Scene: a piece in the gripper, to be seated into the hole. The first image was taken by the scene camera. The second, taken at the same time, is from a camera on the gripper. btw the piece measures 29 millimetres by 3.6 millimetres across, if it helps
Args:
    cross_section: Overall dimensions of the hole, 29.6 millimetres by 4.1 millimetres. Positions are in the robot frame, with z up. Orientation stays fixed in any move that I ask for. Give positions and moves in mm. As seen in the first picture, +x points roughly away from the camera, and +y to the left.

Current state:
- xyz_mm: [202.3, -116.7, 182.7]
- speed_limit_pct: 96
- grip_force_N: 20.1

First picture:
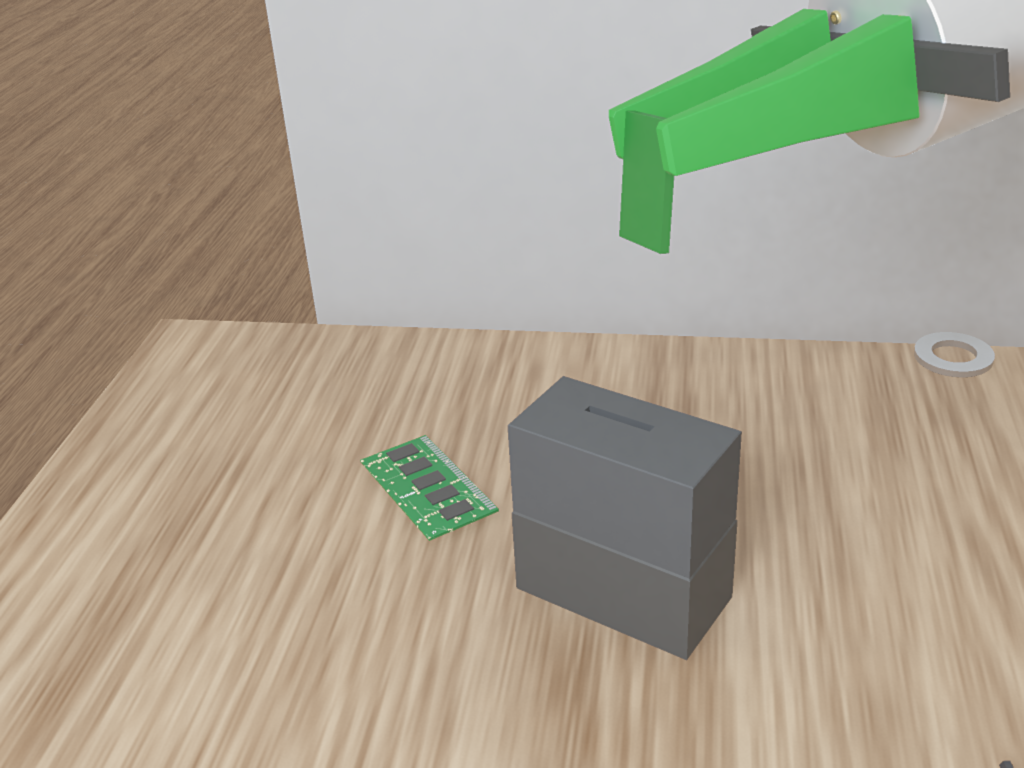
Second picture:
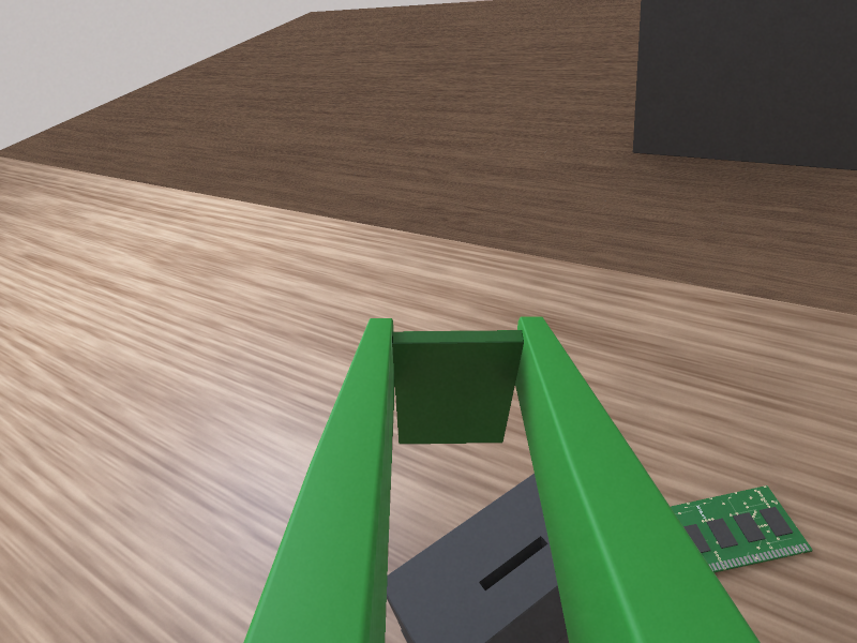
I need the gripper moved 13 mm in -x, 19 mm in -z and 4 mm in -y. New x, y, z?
[189.3, -120.7, 163.7]
